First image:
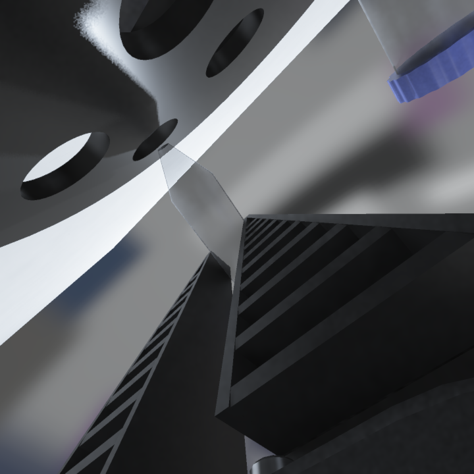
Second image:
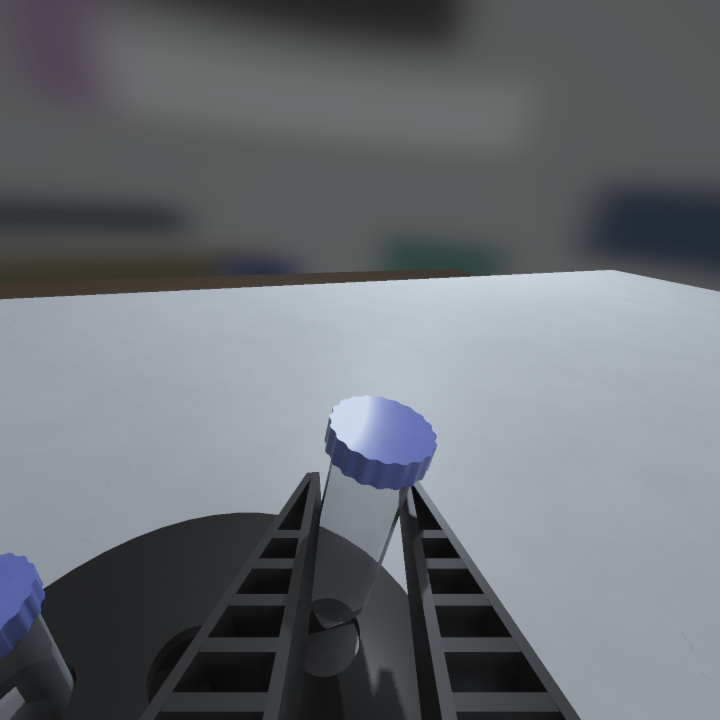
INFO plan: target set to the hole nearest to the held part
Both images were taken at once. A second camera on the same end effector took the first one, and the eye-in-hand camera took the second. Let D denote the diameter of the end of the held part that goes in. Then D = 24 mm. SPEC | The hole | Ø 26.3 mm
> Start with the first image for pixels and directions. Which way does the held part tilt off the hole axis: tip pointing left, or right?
Right
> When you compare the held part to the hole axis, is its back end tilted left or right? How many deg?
Left, 7°
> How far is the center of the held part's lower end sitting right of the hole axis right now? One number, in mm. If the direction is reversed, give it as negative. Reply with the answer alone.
0
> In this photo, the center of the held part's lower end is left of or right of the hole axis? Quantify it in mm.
0 mm
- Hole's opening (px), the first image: (155, 140)
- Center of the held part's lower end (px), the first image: (163, 147)
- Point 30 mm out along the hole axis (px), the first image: (203, 192)
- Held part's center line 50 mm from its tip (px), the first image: (225, 233)
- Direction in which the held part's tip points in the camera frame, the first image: [-0.55, -0.78, -0.29]
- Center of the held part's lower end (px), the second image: (327, 619)
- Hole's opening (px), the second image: (325, 634)
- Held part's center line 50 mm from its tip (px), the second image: (353, 530)
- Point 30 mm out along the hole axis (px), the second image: (329, 583)
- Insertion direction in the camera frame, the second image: [-0.08, 0.90, 0.42]
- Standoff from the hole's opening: 3 mm
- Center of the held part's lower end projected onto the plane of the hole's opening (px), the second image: (326, 624)
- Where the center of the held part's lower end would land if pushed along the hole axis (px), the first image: (157, 141)
